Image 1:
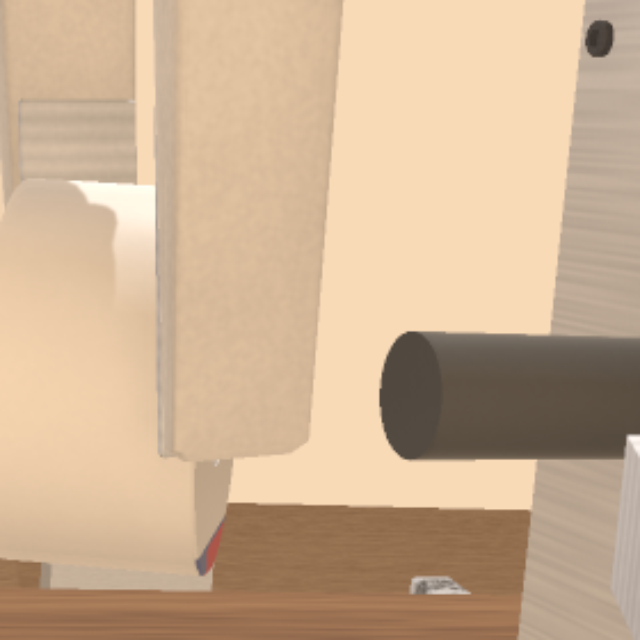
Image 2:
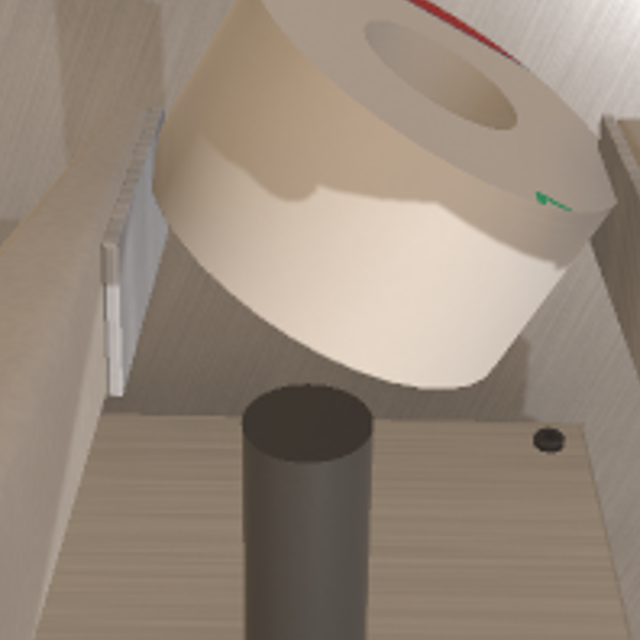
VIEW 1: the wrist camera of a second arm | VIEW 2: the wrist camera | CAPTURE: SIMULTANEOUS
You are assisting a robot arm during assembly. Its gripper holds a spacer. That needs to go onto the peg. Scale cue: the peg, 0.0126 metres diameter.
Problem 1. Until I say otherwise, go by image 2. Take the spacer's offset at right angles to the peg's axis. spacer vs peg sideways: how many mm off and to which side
1.6 mm, right

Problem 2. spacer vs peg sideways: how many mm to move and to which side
1.6 mm, left

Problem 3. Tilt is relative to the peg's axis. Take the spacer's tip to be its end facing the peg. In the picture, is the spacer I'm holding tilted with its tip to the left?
Yes

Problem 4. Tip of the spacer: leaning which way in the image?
Left

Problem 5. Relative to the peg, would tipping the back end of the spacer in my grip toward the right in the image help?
No
